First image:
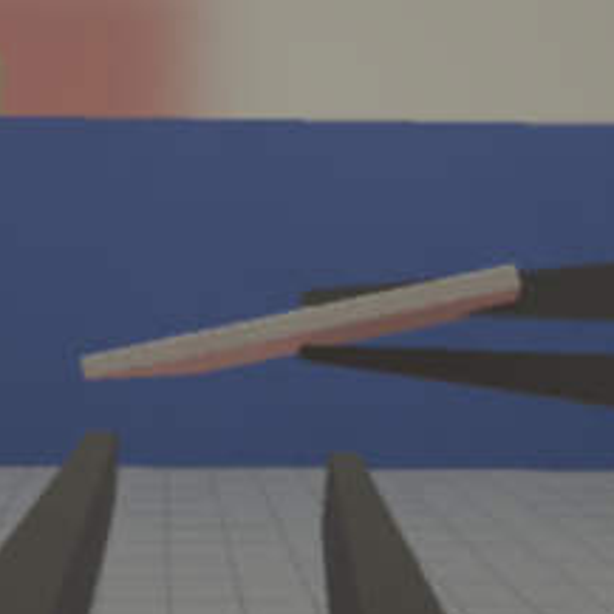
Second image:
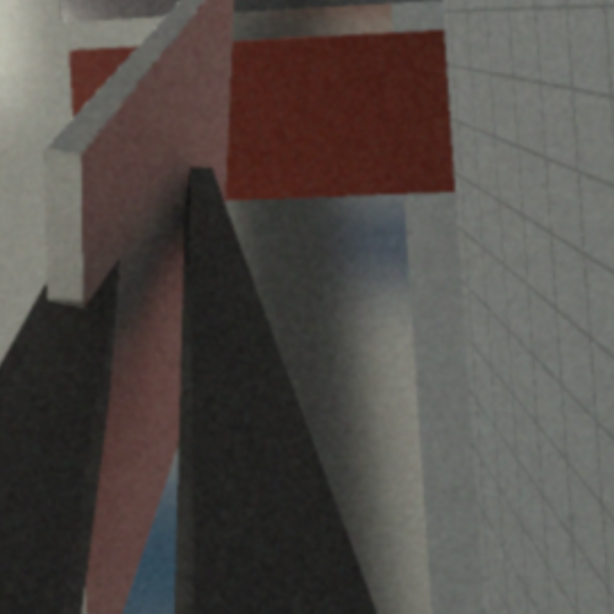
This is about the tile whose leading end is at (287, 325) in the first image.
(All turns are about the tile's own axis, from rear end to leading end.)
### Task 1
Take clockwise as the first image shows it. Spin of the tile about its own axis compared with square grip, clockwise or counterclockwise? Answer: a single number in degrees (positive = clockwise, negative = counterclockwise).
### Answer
-13
